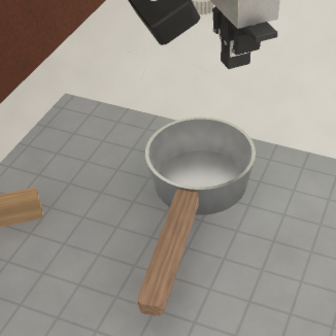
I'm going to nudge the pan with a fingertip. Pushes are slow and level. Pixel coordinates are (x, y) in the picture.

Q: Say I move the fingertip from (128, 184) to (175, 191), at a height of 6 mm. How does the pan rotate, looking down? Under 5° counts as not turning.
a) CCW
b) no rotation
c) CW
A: a
